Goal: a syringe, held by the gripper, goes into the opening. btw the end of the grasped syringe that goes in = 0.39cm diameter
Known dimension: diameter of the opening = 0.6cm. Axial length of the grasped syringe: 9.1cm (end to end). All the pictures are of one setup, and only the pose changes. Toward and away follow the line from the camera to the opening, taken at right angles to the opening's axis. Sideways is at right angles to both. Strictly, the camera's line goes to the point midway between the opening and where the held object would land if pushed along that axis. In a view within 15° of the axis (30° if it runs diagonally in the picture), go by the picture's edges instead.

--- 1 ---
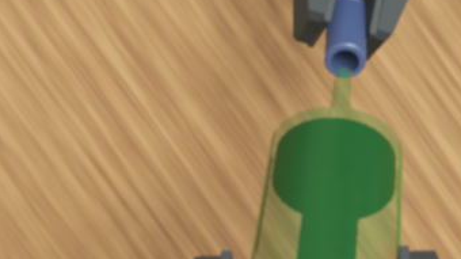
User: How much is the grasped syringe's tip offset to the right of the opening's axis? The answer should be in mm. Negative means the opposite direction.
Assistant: -0.3
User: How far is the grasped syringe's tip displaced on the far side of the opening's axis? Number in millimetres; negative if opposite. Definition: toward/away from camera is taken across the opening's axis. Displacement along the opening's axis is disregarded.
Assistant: -3.4

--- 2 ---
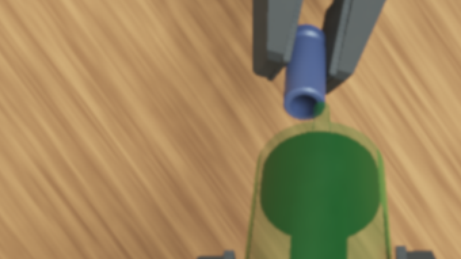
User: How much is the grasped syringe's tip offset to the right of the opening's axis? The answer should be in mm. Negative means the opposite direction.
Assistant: 3.6
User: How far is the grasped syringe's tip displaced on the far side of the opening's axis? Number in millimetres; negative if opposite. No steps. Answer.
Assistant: 0.2

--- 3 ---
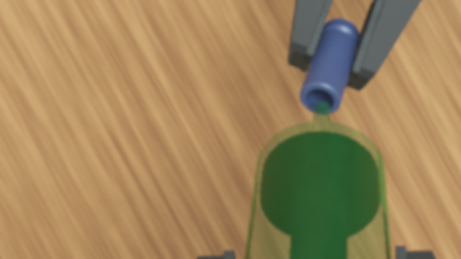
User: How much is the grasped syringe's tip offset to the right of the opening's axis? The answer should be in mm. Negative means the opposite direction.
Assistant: 0.9
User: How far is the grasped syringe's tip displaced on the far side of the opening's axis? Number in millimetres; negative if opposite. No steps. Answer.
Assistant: 0.7

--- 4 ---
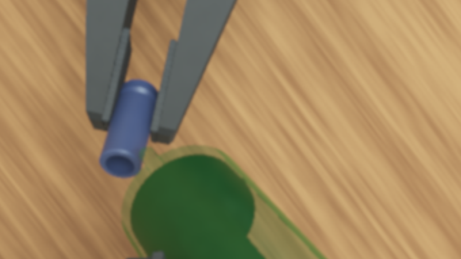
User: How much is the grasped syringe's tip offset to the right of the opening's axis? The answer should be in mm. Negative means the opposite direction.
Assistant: 4.5
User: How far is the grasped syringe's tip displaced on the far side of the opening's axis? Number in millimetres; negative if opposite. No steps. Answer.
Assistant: -6.6

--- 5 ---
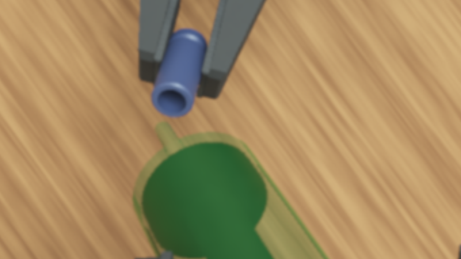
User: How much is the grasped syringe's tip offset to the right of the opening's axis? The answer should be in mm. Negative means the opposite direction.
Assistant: -0.3
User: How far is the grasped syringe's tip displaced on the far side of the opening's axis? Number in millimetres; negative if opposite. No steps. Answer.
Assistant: 1.6

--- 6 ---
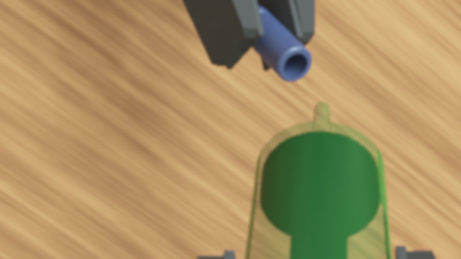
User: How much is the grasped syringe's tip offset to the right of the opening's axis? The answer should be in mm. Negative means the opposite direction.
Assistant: -2.2
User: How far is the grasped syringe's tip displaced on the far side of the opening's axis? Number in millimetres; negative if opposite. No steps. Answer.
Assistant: -1.6
